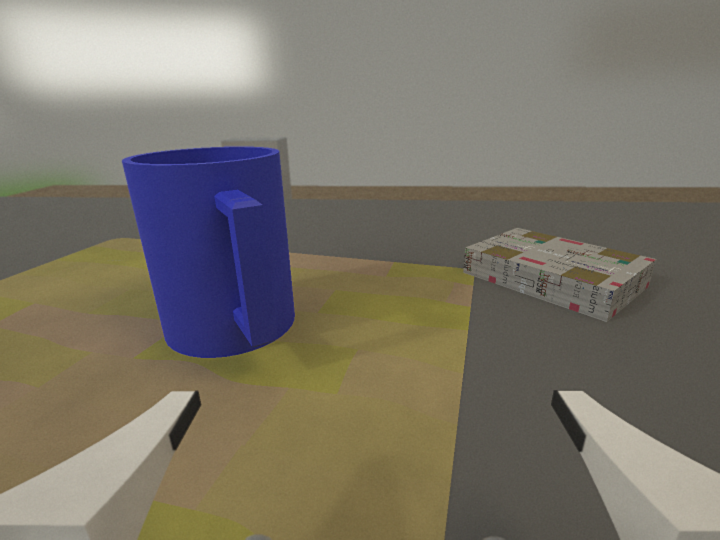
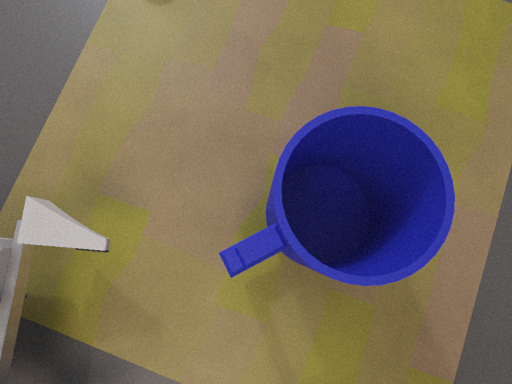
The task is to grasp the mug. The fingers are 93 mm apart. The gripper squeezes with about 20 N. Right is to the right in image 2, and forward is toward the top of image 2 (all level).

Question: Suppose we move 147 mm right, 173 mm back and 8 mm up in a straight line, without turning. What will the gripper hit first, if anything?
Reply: Nothing
